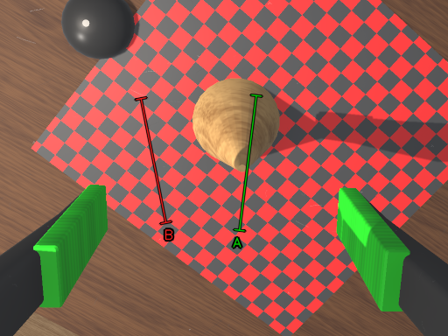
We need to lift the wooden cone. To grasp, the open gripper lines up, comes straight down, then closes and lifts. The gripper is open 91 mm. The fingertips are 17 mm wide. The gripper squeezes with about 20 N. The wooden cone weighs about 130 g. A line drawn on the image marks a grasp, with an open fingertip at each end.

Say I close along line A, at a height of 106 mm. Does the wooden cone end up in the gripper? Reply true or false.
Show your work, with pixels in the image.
Open fingertips: (239, 230) and (256, 95)
Way in: clear.
The fingers overlap it by 8 mm from their tips.
Width at the pads: 9 mm
Once gripped, the pads press on it about 20° from head-on.
Weight: about 130 g
Center of mass: (237, 130), 0 mm horizontally from the middle of where it's gripped
The pads can hold that.
Answer: true
